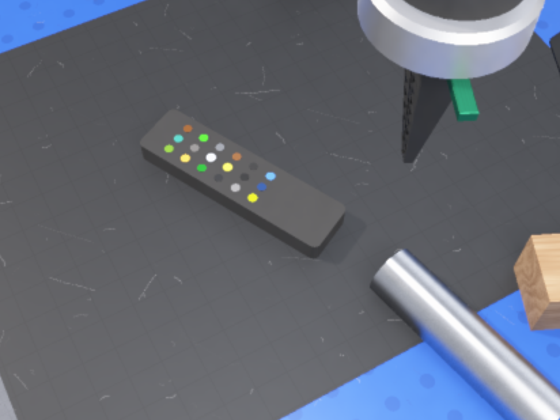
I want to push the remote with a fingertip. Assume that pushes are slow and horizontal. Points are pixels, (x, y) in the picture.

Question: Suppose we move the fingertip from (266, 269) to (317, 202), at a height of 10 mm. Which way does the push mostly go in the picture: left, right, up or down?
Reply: up

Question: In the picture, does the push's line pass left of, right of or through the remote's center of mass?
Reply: Right of it

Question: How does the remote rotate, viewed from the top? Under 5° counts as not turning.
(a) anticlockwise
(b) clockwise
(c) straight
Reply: a
